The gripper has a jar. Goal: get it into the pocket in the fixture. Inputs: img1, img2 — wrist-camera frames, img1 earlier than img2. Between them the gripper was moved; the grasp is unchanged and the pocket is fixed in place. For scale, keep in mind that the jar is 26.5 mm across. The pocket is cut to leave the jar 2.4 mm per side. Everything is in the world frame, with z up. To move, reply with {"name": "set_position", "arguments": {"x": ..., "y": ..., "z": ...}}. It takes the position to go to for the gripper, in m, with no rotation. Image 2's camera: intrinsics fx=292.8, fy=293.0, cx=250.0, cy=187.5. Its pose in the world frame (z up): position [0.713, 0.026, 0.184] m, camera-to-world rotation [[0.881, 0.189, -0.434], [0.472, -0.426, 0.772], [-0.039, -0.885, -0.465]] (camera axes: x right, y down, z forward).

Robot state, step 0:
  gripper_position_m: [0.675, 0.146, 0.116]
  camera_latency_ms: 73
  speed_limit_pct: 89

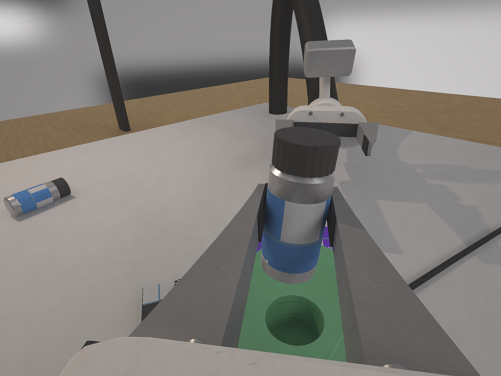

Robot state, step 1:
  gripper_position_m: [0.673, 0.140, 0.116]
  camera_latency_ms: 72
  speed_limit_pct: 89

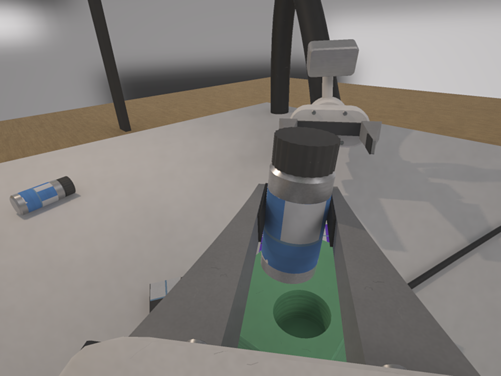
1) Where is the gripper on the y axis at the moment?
0.140 m

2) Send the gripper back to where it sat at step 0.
{"name": "set_position", "arguments": {"x": 0.675, "y": 0.146, "z": 0.116}}

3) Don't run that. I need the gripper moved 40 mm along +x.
{"name": "set_position", "arguments": {"x": 0.713, "y": 0.140, "z": 0.116}}
